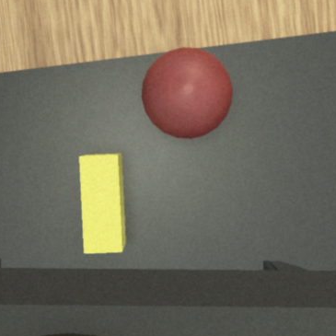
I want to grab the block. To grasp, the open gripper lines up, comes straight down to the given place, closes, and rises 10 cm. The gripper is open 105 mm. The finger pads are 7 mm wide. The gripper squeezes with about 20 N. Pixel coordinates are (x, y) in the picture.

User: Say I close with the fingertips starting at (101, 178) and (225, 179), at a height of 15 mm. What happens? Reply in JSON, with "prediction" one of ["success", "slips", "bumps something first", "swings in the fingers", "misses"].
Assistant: {"prediction": "bumps something first"}
